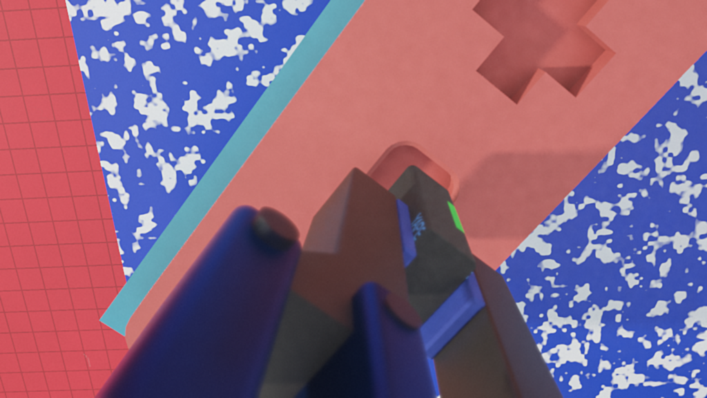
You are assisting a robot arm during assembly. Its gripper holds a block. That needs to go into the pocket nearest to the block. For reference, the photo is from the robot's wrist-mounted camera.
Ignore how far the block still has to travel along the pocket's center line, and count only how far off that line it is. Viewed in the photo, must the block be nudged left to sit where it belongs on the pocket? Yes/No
Yes
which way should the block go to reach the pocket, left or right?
left
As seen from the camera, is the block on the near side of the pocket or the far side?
near
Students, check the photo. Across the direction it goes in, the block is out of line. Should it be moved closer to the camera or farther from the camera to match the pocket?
Farther
